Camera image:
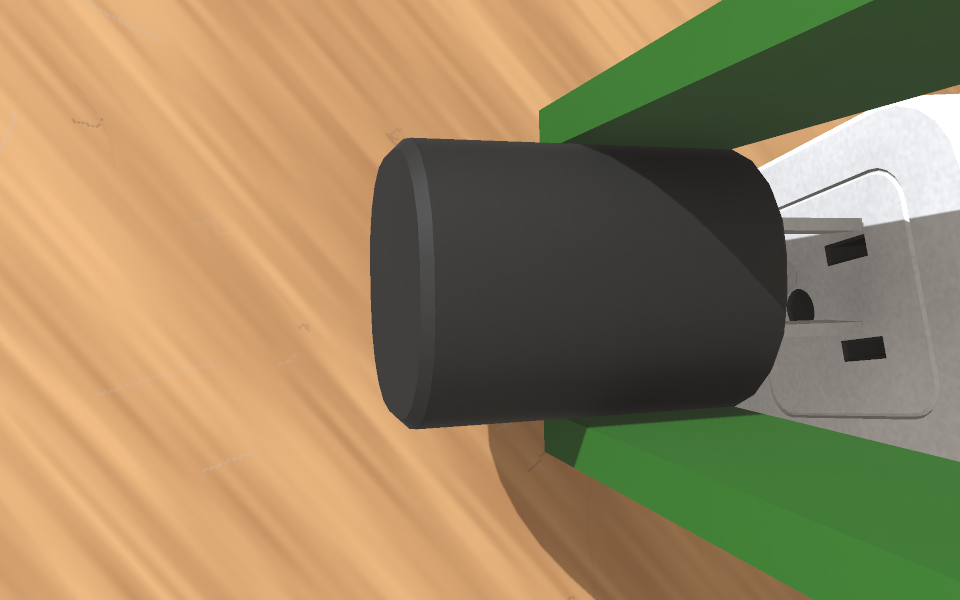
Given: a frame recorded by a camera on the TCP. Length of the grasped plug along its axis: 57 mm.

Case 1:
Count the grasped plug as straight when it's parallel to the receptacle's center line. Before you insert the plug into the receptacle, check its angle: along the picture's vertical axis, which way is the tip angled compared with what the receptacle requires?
Down

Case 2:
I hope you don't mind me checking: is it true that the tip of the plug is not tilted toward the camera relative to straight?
Yes

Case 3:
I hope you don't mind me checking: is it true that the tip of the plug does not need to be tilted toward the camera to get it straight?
No

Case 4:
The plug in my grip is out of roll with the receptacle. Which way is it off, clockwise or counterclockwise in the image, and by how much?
Clockwise, by 9°.

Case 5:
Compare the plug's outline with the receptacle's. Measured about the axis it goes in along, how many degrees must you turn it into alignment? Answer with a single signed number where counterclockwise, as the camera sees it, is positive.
+9 degrees

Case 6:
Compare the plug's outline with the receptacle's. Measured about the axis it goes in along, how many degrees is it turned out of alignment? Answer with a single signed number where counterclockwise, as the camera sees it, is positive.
-9 degrees

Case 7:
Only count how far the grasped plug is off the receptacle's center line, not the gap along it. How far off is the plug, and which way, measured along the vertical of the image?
3.8 mm toward the top
